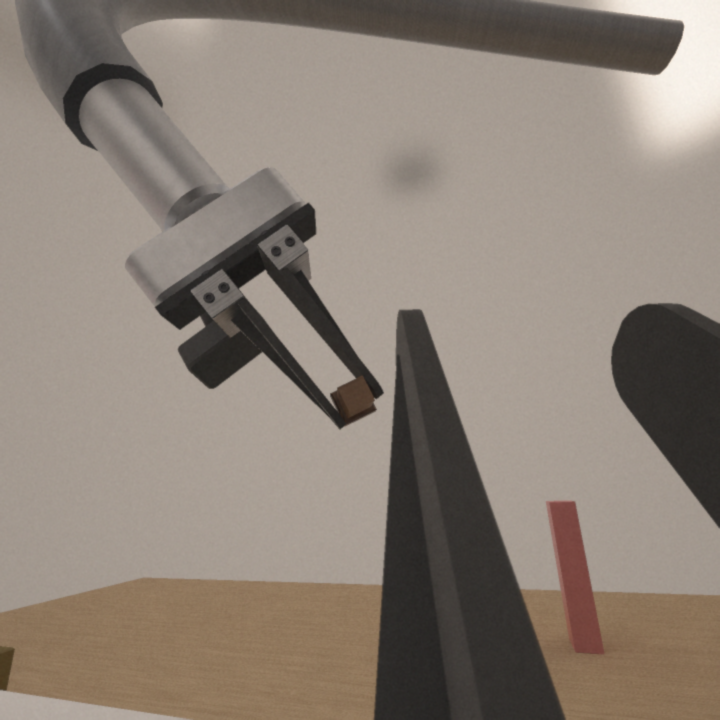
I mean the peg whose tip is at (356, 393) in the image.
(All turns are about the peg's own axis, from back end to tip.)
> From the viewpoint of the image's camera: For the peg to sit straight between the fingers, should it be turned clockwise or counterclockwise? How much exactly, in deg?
13 deg counterclockwise
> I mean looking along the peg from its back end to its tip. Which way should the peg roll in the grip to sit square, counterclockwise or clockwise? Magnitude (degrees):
13 deg clockwise
